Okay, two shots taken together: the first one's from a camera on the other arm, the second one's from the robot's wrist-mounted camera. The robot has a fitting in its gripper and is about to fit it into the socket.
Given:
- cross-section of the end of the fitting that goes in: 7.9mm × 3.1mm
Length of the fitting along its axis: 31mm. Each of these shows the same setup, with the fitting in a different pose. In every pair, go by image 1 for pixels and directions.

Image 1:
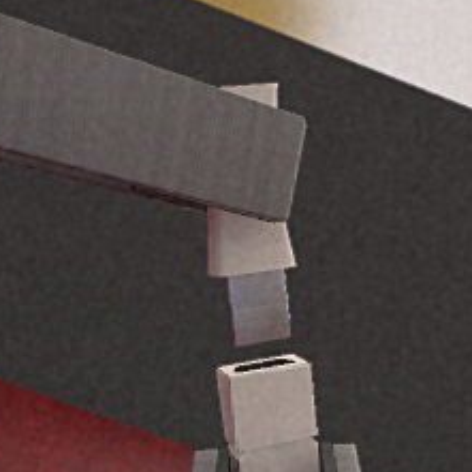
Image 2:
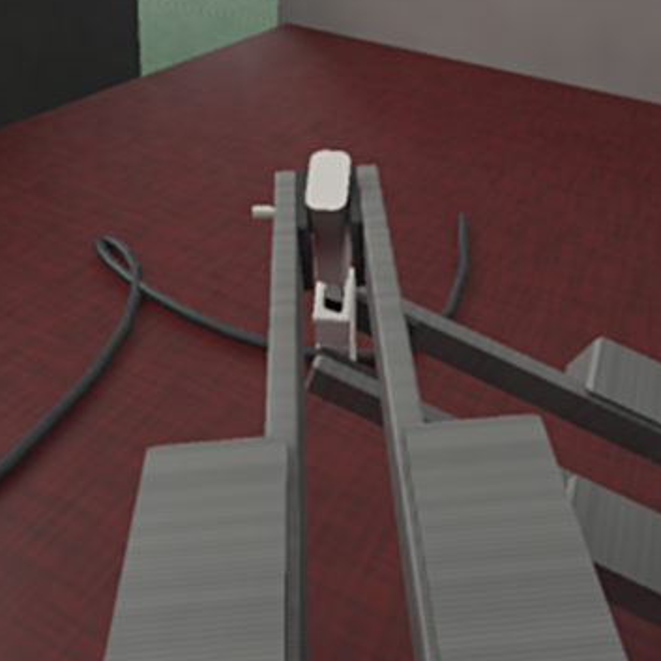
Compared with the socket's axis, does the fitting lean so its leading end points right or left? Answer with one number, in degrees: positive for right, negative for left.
0

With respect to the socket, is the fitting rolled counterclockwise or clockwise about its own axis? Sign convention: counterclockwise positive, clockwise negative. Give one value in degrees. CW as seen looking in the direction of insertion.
0

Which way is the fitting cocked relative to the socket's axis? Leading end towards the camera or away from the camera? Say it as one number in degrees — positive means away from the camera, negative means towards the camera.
0
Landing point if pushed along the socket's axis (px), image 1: [263, 365]

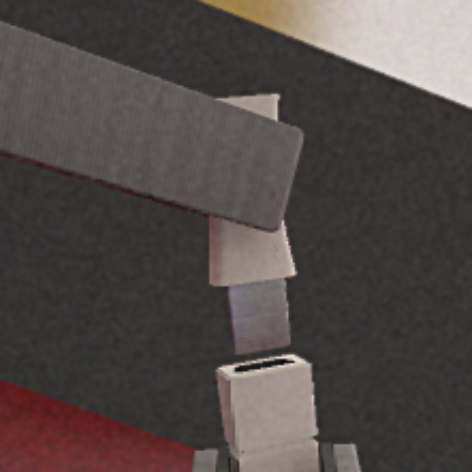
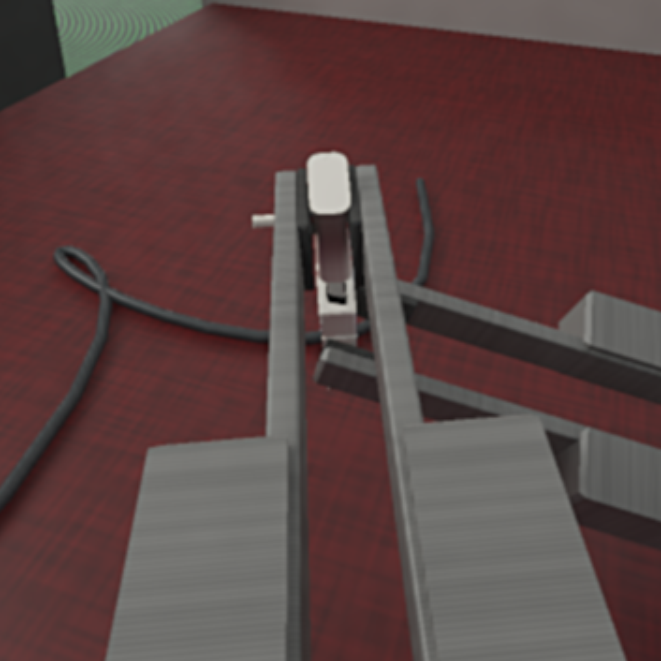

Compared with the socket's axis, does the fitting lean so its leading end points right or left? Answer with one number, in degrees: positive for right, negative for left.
0

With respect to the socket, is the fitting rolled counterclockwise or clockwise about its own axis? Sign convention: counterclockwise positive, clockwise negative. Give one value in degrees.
0

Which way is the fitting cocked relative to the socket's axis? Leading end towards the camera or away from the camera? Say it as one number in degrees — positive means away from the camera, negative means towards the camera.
0
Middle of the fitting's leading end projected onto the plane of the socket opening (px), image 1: [262, 364]

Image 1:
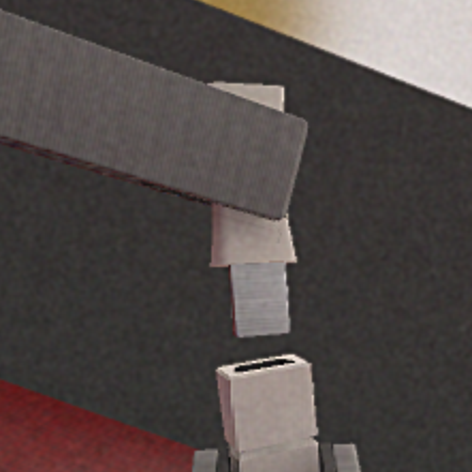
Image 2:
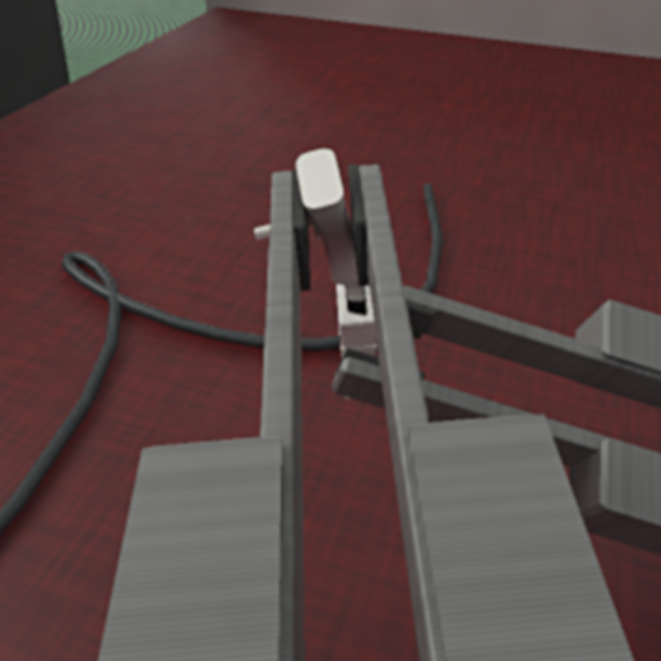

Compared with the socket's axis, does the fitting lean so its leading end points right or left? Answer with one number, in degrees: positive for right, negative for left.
-2

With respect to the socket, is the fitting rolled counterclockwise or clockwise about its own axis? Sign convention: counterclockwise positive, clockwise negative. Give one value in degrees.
7

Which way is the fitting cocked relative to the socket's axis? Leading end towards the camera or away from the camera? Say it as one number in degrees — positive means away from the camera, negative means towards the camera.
-10
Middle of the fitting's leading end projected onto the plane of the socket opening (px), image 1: [262, 364]

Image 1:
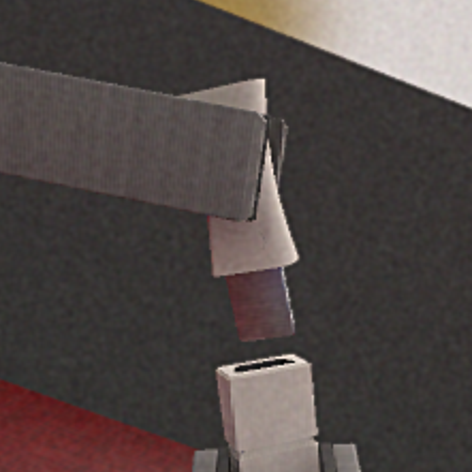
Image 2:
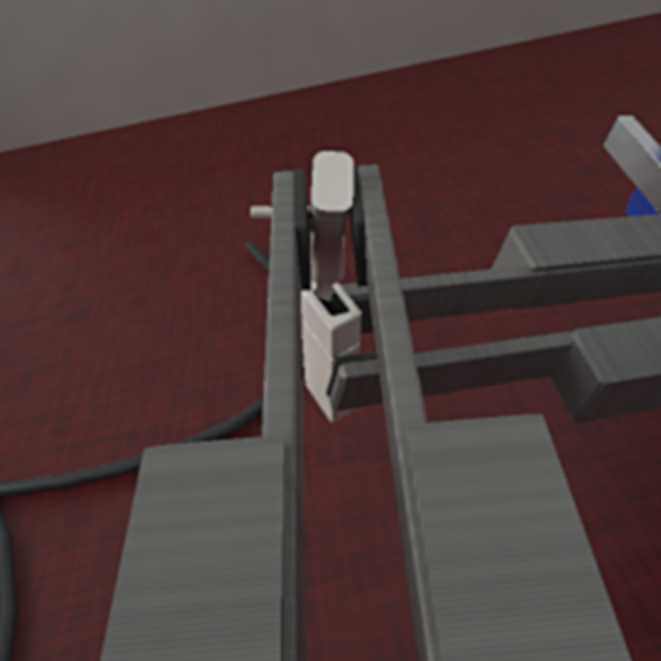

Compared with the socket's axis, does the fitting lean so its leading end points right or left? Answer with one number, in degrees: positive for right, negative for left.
5

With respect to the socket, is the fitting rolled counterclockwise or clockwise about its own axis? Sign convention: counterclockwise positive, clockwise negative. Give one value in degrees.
-35

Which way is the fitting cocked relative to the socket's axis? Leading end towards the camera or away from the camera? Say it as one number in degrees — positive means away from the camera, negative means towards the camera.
2
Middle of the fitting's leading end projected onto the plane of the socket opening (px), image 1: [273, 362]
